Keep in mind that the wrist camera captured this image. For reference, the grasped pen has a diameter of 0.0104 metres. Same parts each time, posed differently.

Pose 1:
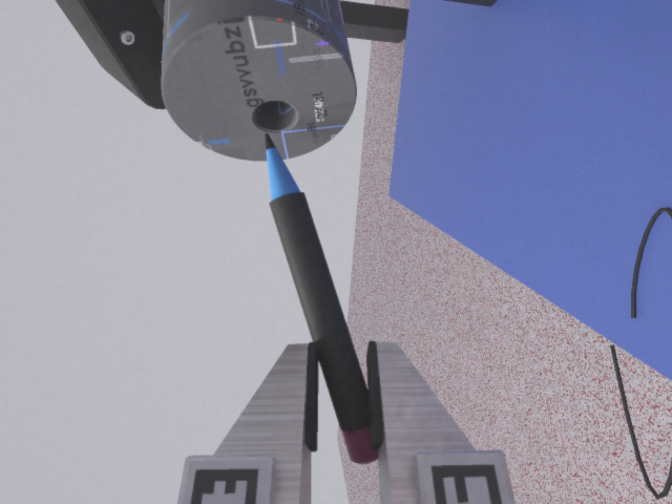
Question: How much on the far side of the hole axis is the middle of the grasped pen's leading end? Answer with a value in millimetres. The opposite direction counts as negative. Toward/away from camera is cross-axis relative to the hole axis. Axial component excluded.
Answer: 1.9
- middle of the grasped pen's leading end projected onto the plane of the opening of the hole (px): [265, 122]
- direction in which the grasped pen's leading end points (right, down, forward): [-0.31, -0.95, 0.06]

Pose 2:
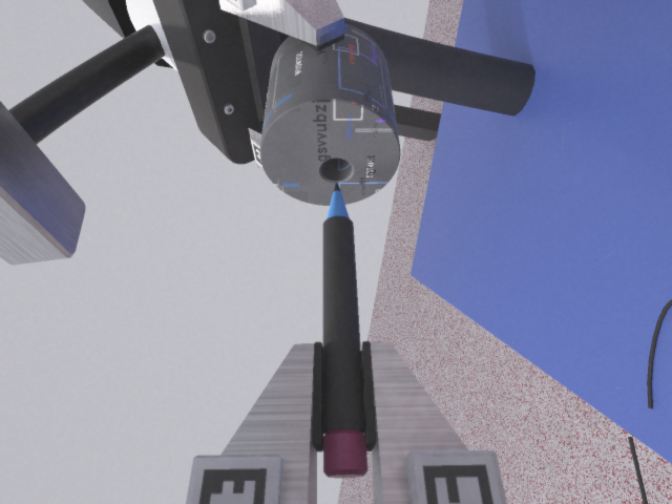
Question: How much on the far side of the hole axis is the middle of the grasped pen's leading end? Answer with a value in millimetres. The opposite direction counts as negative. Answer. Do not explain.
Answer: -0.1
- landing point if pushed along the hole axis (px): [336, 170]
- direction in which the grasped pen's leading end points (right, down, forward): [-0.02, -0.82, 0.57]

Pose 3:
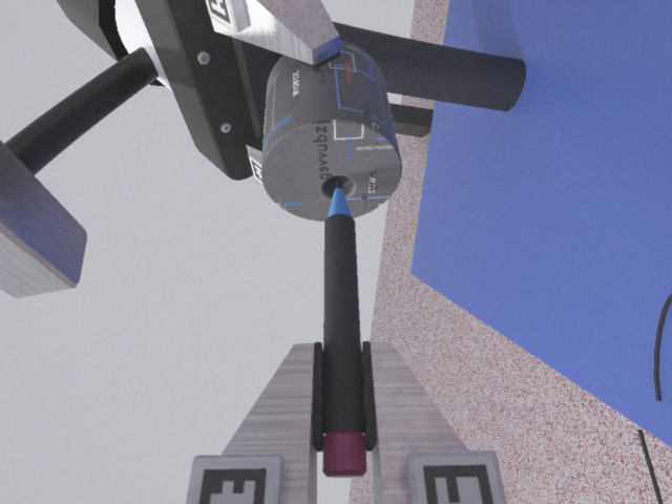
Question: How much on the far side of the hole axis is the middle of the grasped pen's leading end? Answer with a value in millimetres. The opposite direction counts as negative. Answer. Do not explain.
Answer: -4.9
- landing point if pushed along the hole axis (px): [338, 178]
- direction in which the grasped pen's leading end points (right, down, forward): [-0.01, -0.84, 0.55]
